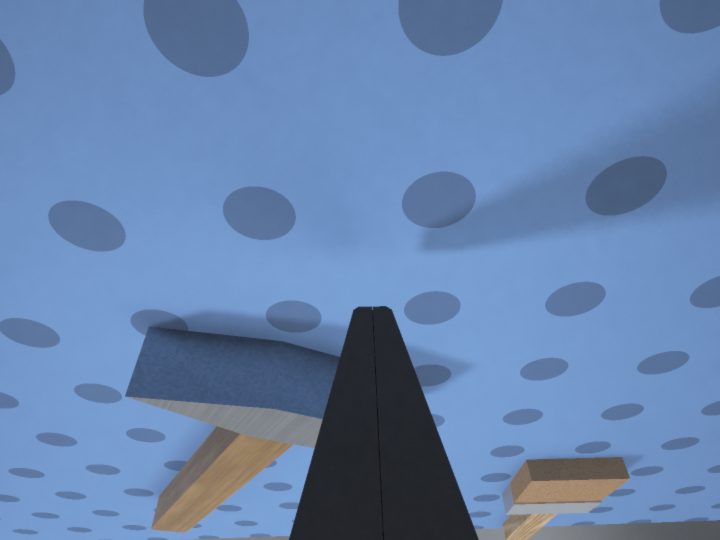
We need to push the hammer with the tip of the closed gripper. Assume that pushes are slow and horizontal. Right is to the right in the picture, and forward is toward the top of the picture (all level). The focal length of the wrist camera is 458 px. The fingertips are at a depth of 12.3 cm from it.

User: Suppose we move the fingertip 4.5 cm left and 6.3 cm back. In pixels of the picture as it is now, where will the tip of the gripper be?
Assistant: (248, 414)

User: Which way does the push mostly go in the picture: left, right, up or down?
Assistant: left

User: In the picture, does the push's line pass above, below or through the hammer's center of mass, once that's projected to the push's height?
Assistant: Above it

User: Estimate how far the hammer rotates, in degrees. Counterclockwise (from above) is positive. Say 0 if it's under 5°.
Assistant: 30

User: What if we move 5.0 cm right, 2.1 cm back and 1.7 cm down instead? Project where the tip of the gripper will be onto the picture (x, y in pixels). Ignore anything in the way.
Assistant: (521, 307)

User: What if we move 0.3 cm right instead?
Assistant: (382, 313)

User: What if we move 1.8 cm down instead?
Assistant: (370, 263)

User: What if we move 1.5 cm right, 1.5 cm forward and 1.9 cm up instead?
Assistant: (446, 343)

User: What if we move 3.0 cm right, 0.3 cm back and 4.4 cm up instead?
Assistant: (520, 492)
